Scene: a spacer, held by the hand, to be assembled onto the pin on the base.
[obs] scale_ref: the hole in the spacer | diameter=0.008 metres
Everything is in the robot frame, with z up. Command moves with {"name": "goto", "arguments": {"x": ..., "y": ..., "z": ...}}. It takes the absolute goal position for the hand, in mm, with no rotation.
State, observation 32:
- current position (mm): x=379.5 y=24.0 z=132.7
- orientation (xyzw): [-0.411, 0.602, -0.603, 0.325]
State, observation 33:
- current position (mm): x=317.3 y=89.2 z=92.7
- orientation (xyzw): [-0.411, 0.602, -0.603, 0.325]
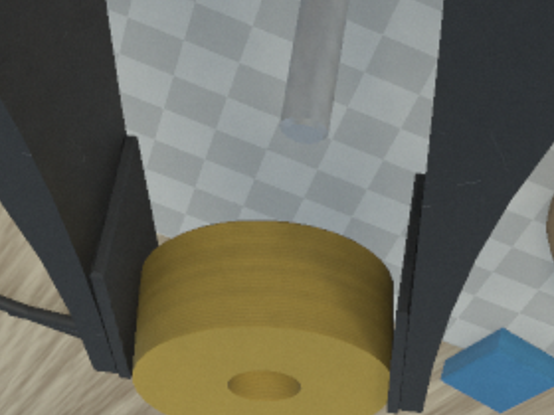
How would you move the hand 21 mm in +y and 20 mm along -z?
{"name": "goto", "arguments": {"x": 317.3, "y": 110.2, "z": 72.7}}
